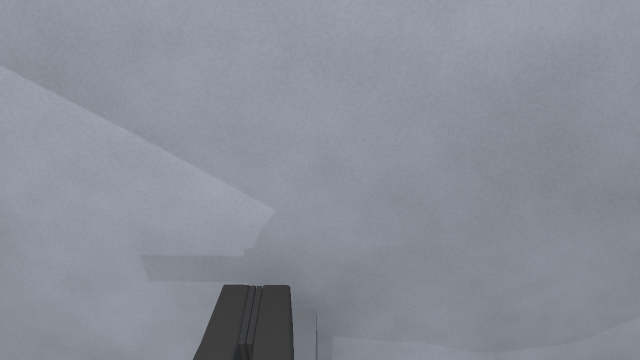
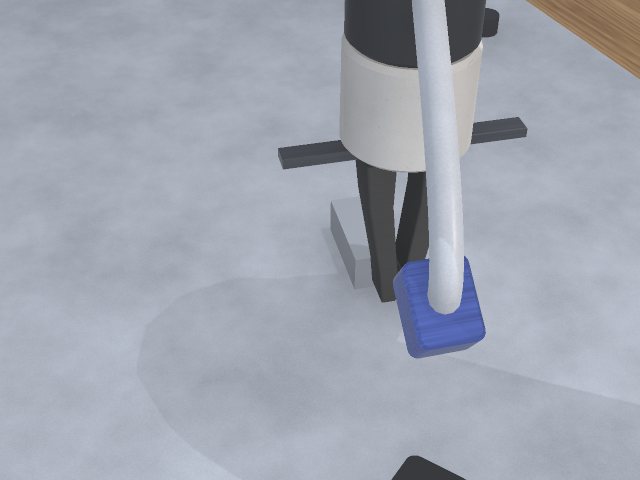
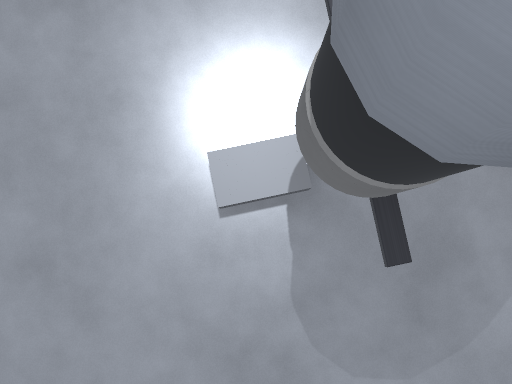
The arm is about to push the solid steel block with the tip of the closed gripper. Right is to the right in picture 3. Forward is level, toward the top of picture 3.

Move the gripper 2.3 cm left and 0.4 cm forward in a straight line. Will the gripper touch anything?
Yes.
